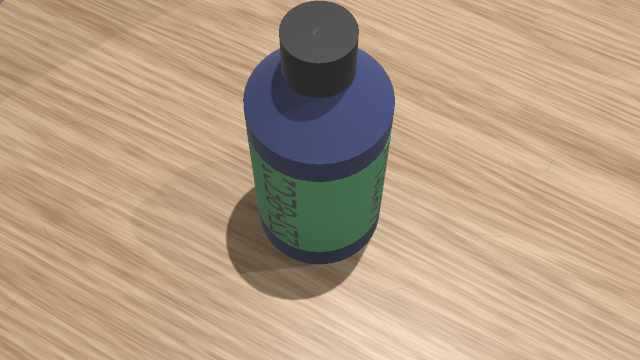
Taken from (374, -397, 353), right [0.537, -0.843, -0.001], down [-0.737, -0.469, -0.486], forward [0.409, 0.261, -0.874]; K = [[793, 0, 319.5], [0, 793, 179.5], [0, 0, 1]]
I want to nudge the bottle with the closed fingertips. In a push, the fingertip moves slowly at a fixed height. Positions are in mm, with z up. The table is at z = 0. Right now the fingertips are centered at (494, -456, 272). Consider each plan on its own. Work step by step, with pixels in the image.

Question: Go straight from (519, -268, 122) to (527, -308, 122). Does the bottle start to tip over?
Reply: Center of mass: (319, 150)
Path: (236, 31) to (339, 63)
The push is 122 mm up, and the edge of the base is 30 mm past the center of mass.
Tipping takes table friction over about 0.2, and most tables have more.
Answer: Yes

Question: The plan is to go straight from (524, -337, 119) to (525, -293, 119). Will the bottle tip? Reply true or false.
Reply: Center of mass: (319, 150)
Path: (404, 109) to (302, 53)
The push is 119 mm up, and the edge of the base is 30 mm past the center of mass.
Tipping takes table friction over about 0.3, and most tables have more.
Answer: true
